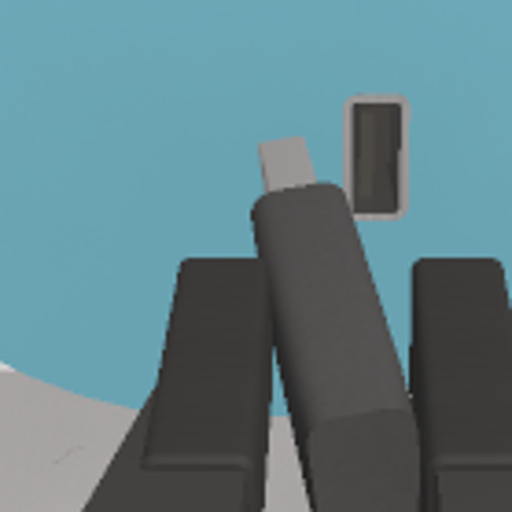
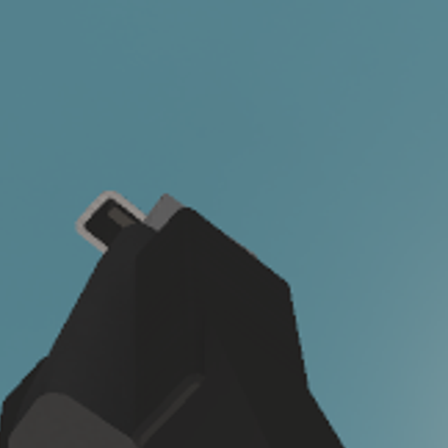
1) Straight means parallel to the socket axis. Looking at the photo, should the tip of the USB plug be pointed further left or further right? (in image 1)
It should be pointed further right.
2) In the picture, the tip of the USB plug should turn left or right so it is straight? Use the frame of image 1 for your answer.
right
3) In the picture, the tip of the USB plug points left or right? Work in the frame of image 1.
left
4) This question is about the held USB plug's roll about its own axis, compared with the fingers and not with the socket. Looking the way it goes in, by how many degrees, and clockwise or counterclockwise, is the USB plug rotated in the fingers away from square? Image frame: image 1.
It's rotated 6° counterclockwise away from square.
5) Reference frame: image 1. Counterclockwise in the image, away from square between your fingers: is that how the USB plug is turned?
Yes
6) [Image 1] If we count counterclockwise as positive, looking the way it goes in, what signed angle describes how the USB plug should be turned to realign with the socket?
-7°
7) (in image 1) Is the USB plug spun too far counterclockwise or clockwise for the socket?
Counterclockwise
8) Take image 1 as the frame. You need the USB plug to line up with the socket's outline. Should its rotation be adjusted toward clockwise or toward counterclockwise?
It should be adjusted toward clockwise.
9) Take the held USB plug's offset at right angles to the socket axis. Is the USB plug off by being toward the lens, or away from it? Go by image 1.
Toward the lens, 2.8 mm.
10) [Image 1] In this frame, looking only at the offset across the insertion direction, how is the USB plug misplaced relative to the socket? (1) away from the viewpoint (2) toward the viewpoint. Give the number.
2
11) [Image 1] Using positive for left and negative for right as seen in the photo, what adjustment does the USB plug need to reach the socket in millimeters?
-9.1 mm
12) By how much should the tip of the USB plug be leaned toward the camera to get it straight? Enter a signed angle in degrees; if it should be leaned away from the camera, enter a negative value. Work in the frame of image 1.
-6°
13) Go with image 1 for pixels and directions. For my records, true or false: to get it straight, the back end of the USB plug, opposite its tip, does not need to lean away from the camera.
True
